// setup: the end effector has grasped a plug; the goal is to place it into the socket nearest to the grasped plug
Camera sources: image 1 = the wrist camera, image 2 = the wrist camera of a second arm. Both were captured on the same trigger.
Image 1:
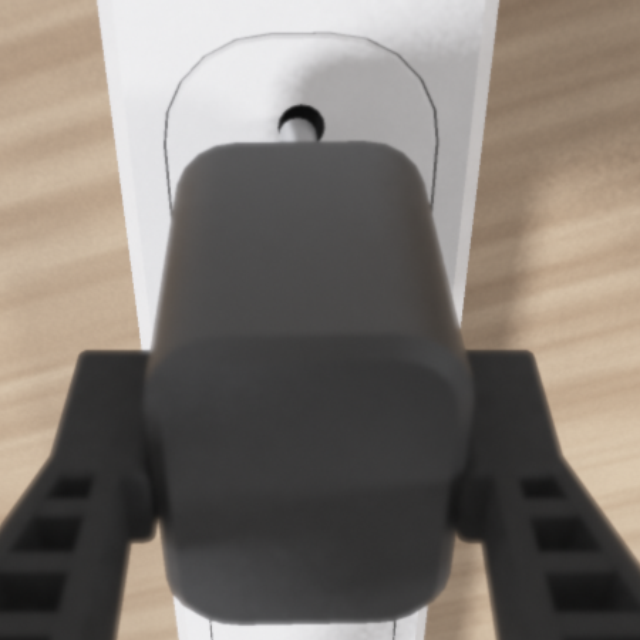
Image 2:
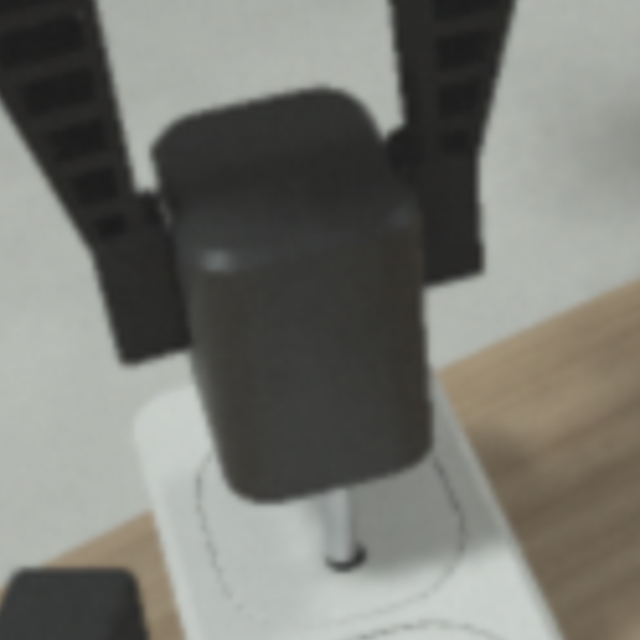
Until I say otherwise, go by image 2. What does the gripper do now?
It's lined up and straight, so slide it straight in.

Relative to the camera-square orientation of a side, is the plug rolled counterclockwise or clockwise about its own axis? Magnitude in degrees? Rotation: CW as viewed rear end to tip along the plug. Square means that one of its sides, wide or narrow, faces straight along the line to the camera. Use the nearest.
Counterclockwise, 8.4°
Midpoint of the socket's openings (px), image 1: (301, 199)
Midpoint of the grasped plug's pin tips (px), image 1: (298, 207)
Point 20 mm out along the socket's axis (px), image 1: (305, 286)
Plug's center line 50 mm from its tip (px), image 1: (308, 483)
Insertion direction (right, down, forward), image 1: [-0.03, -0.65, 0.76]
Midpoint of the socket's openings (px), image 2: (327, 507)
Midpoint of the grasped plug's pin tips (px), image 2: (323, 503)
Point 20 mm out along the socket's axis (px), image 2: (311, 393)
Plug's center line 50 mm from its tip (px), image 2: (279, 185)
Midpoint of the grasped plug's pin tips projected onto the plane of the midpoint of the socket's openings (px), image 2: (324, 510)
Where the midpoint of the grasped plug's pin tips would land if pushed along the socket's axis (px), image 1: (297, 202)
